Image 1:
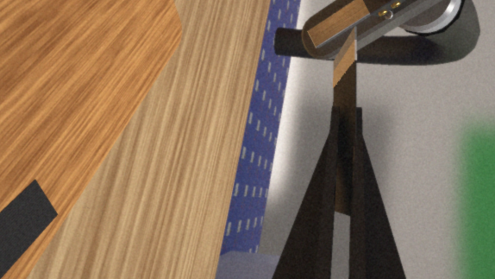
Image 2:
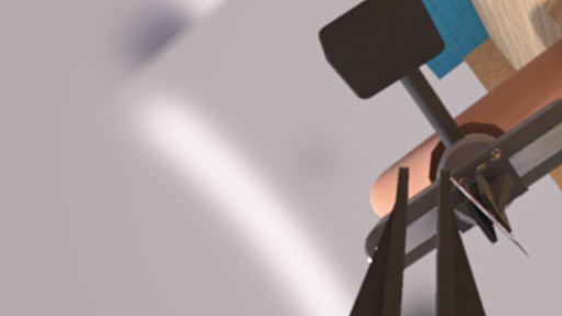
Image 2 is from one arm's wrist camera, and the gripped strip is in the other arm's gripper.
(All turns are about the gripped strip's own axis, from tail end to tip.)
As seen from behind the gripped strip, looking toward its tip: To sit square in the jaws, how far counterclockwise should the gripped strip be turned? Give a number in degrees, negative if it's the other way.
13
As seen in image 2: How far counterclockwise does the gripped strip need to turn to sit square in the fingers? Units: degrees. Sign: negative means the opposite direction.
-13
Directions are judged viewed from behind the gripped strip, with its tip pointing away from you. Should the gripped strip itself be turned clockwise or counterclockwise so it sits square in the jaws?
Counterclockwise
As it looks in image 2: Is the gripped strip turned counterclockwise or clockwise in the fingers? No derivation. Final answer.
Counterclockwise
